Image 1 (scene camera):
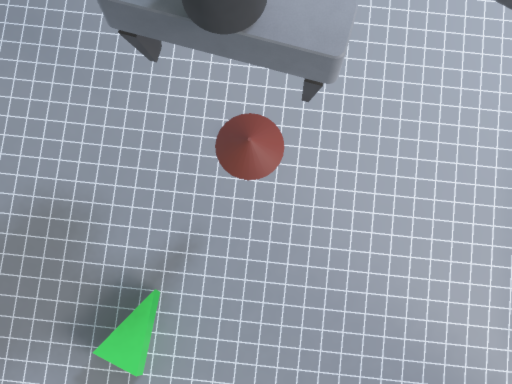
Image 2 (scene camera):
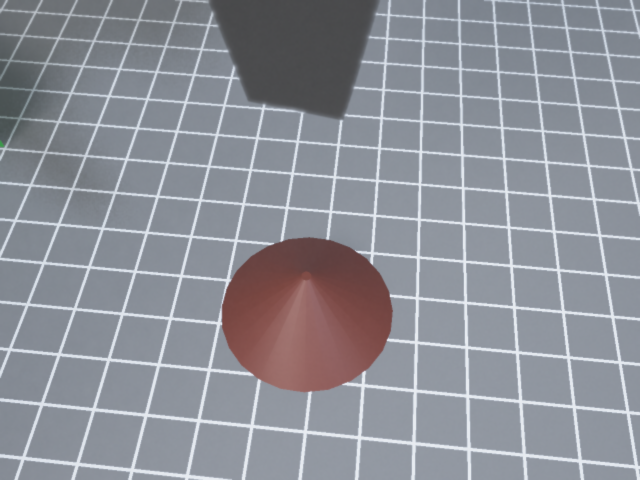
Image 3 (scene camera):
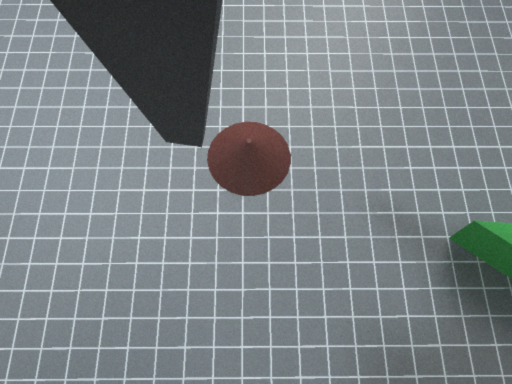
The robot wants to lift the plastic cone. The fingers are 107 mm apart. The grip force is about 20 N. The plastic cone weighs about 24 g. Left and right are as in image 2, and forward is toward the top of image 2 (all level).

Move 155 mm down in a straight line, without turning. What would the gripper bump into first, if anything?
The table
